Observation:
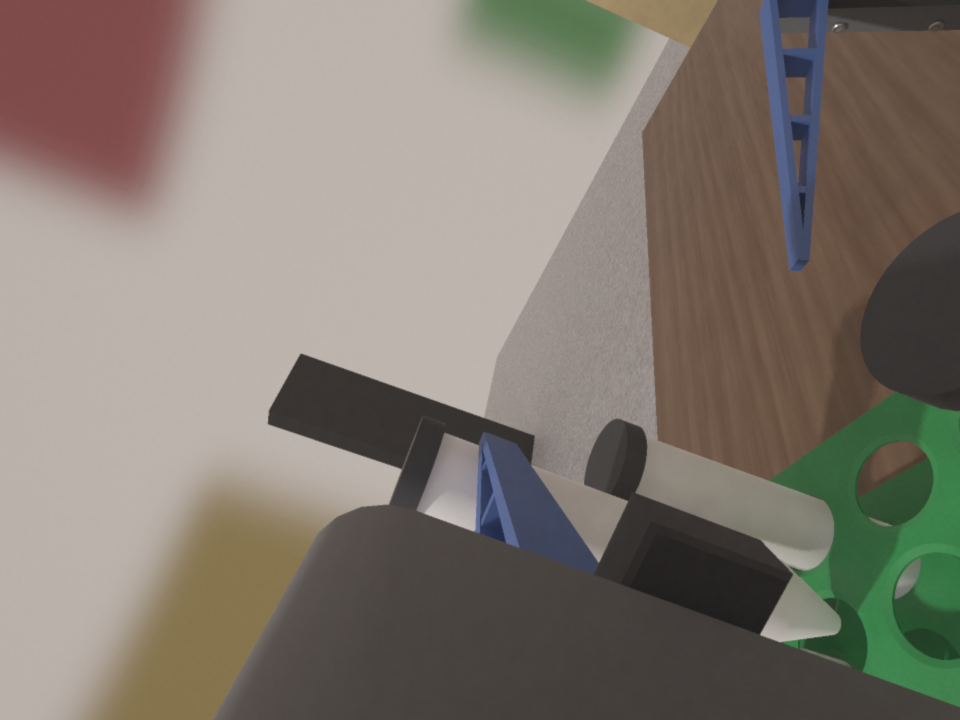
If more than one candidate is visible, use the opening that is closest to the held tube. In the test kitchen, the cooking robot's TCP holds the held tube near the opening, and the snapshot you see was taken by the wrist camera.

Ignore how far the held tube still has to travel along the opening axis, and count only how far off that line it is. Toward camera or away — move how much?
3.4 mm away from the camera.

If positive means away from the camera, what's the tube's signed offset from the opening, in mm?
-3.4 mm

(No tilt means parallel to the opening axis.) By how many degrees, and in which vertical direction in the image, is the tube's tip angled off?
2° down

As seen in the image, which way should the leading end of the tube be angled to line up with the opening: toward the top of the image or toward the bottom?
top

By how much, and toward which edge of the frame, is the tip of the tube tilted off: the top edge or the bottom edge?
2° toward the bottom edge

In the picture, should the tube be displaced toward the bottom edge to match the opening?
Yes

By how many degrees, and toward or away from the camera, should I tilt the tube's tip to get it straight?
2 degrees, away from the camera.

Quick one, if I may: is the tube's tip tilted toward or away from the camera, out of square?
Toward

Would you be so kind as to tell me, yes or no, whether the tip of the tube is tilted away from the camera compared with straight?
No
